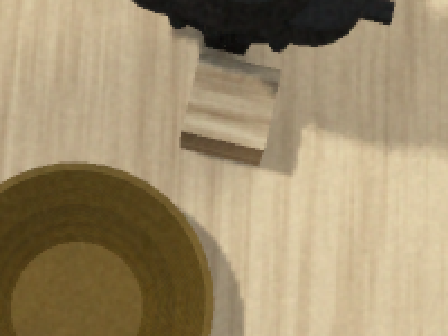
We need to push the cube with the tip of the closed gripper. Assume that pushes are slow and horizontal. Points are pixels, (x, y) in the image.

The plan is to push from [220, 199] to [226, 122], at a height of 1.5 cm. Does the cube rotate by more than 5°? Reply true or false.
false
